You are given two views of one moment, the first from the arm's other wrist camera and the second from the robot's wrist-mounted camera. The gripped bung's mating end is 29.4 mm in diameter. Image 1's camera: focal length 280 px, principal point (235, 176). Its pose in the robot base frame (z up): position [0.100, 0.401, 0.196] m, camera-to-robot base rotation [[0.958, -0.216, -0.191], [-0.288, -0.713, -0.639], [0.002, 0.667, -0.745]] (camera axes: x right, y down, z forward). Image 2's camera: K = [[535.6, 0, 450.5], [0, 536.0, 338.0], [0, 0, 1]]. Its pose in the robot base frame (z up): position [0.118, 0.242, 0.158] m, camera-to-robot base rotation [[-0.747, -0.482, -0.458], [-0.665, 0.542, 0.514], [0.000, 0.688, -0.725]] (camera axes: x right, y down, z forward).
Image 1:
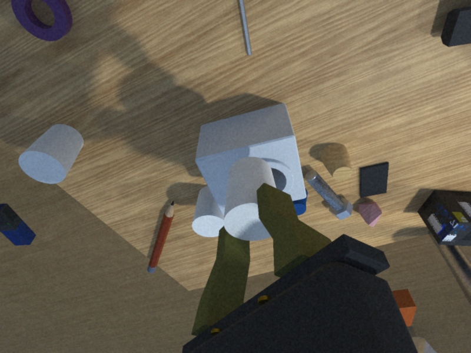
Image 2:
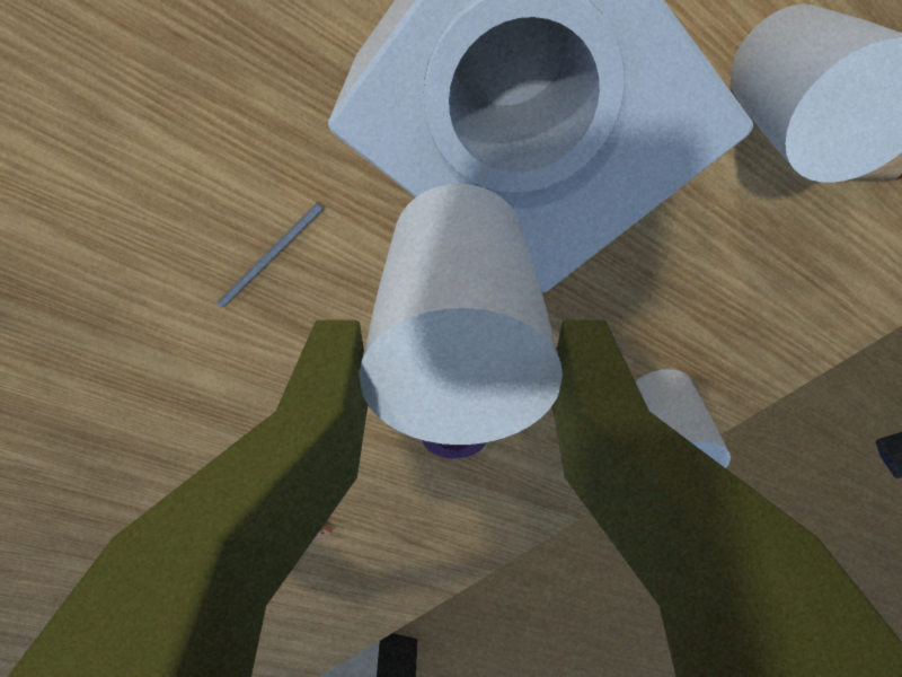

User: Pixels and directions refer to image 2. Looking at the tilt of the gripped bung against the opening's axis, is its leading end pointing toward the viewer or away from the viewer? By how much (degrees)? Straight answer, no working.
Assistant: 0°

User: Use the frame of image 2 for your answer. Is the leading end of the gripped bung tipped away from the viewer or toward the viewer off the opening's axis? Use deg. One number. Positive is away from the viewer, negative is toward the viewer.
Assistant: 0

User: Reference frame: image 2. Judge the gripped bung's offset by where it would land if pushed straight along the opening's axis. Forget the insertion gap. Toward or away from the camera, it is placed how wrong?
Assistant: Too far away from the camera

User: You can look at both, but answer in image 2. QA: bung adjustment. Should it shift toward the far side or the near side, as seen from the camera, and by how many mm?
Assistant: Near side, 20.5 mm
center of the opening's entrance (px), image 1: (265, 183)
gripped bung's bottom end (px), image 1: (250, 173)
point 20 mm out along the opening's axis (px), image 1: (268, 203)
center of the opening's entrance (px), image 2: (523, 102)
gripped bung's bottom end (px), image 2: (458, 242)
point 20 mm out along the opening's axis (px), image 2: (534, 144)
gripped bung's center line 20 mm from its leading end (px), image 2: (459, 304)
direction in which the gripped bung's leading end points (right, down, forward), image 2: [0.00, -0.69, 0.73]
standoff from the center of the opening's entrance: 15.5 mm
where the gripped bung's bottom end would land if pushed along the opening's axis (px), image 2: (457, 204)
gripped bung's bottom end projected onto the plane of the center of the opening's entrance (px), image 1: (249, 158)
